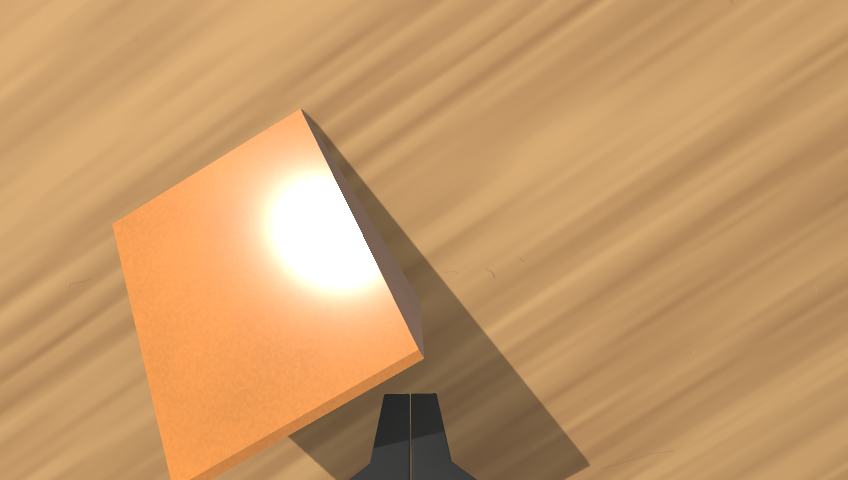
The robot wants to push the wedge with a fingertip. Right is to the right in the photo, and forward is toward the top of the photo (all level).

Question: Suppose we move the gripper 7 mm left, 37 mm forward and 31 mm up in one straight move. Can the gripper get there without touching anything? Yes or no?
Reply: No

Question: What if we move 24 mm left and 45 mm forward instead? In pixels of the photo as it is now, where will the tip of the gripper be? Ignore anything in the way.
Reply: (301, 220)

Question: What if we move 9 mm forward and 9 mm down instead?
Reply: (410, 359)
